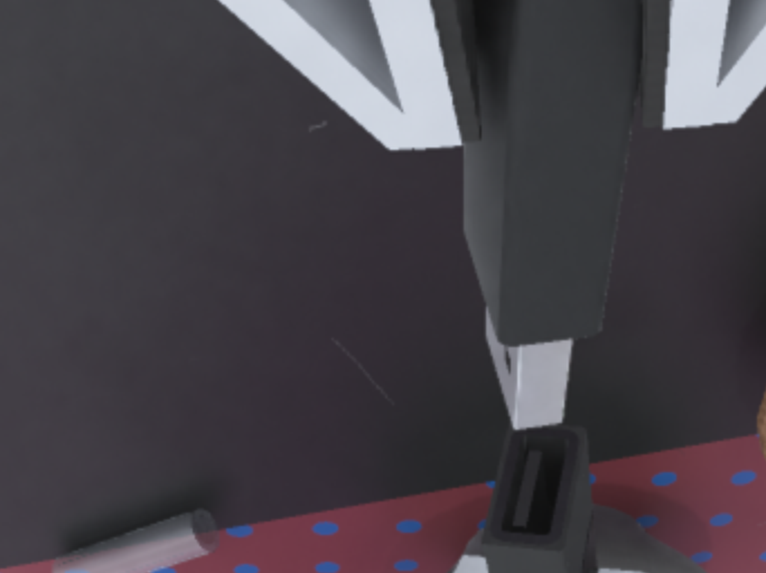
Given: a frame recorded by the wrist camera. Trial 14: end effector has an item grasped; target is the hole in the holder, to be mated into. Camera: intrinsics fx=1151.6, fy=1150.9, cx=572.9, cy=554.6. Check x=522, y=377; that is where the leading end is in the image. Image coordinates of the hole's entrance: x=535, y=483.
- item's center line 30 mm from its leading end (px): x=544, y=90
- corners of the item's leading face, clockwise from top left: x=484, y=333, x=531, y=327, x=562, y=424, x=513, y=431
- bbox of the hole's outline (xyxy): [500, 434, 569, 536]
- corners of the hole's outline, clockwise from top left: x=522, y=434, x=569, y=438, x=549, y=536, x=500, y=531
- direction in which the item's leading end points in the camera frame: [-0.09, 0.54, 0.84]
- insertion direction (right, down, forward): [0.06, 0.56, 0.83]
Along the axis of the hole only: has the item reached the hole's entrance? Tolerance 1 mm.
no
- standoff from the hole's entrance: 14 mm
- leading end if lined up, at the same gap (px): x=522, y=391
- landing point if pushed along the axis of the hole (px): x=535, y=470
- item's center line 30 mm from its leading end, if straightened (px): x=482, y=83
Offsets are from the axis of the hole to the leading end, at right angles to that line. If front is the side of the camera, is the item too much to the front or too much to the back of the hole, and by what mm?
Too much to the back, 2 mm.
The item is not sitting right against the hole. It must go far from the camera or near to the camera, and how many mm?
Near to the camera, by 2 mm.
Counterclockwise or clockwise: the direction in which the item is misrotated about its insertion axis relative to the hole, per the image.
counterclockwise
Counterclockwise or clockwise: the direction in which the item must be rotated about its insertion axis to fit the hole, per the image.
clockwise
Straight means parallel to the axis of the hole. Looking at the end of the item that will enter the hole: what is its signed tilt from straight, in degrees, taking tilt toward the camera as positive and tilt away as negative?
-3°
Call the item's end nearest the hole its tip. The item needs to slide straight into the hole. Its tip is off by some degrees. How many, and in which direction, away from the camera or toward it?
3 degrees, away from the camera.
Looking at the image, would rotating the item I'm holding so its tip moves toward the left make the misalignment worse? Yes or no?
Yes
